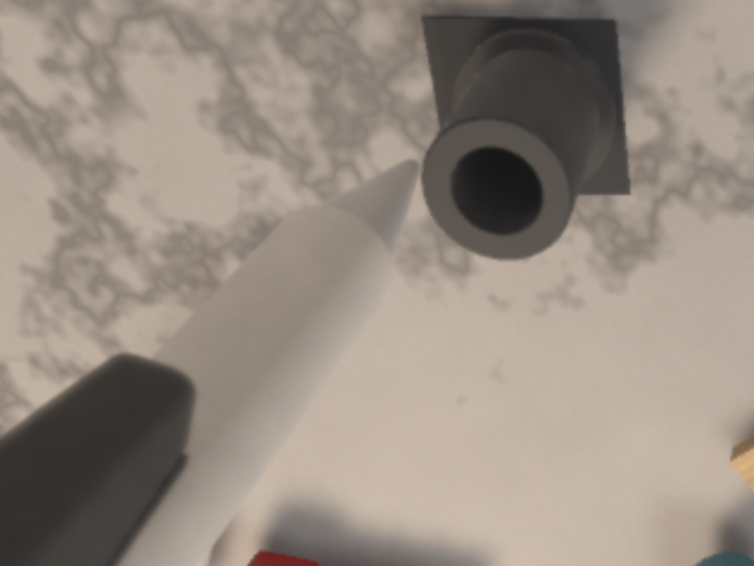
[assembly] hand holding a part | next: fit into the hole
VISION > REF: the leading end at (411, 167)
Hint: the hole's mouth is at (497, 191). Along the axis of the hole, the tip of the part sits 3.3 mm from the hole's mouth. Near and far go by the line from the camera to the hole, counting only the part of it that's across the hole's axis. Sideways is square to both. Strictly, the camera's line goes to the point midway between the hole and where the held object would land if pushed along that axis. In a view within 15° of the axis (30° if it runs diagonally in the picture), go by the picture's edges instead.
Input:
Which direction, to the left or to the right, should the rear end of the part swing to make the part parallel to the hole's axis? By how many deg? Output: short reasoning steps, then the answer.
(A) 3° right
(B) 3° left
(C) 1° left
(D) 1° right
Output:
Leading end at (411, 167)
50 mm back along its center line: (248, 365)
If it were straight, that would be at (276, 374)
The difference has a component of 28.3 px to the left
At about 12.41 px/mm, that's 28.3 / 12.41 = 2.3 mm
Its rear end leans asin(2.3 / 50) = 3° that way, so its leading end points to the right
Answer: A

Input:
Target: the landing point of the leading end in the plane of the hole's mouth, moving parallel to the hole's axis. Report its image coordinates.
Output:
(417, 157)

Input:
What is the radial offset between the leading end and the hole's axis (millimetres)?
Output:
10.0
